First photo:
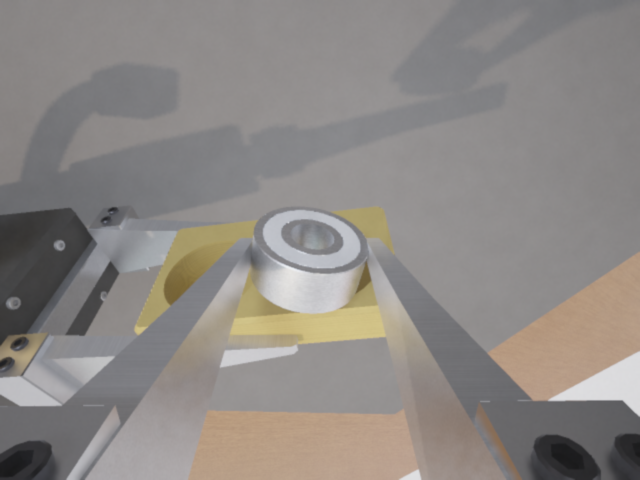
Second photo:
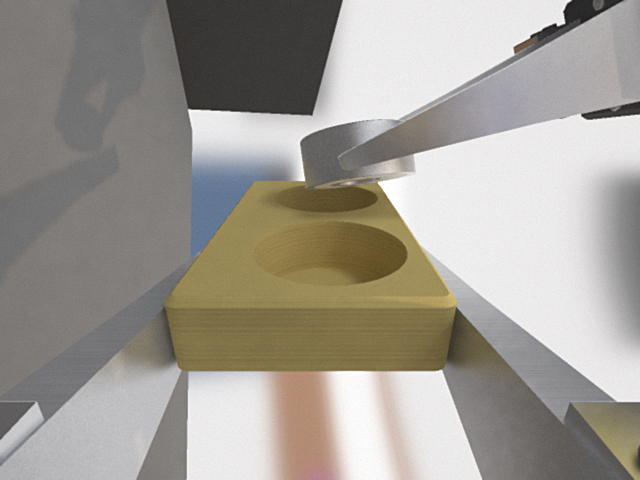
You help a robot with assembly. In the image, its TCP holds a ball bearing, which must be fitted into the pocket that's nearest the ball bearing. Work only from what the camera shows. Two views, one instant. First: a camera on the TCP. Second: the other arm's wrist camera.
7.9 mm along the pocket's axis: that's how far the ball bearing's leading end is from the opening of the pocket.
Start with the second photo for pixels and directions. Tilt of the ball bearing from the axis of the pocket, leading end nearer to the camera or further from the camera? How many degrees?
Nearer, 18°
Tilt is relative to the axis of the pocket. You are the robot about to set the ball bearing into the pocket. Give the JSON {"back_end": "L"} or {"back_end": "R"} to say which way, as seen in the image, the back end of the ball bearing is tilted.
{"back_end": "L"}
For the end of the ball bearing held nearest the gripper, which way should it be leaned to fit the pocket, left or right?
right
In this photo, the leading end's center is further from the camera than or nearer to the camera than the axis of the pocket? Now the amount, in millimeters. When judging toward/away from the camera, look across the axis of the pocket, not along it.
Nearer, 7.5 mm
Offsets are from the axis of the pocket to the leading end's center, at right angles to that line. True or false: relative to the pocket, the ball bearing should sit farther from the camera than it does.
True
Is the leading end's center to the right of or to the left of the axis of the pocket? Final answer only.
Right
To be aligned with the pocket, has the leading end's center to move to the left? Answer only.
Yes
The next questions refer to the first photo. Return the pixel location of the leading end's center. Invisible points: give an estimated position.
(304, 272)
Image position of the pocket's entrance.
(328, 261)
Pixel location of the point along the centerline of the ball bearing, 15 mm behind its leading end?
(311, 240)
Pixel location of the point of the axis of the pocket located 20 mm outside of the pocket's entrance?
(321, 224)
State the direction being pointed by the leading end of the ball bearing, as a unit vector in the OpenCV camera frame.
[-0.19, 0.81, 0.56]
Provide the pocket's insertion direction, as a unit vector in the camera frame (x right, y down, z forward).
[0.13, 0.73, 0.67]
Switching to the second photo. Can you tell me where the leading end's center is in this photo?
(359, 181)
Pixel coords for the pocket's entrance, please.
(326, 196)
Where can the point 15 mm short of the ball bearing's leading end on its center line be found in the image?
(354, 140)
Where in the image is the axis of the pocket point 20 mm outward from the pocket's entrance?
(326, 145)
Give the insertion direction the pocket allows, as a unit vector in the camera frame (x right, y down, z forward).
[0.00, 0.92, 0.39]
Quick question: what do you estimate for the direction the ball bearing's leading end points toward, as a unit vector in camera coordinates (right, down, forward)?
[0.13, 0.99, 0.07]
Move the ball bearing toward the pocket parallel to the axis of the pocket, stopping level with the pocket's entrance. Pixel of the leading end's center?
(358, 202)
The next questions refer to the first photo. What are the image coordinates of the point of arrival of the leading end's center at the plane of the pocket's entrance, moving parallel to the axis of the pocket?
(308, 286)
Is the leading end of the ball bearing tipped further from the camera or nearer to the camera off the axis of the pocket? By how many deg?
Nearer, 5°
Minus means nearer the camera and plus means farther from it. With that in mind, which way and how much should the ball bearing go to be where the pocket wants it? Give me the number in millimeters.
+11.0 mm
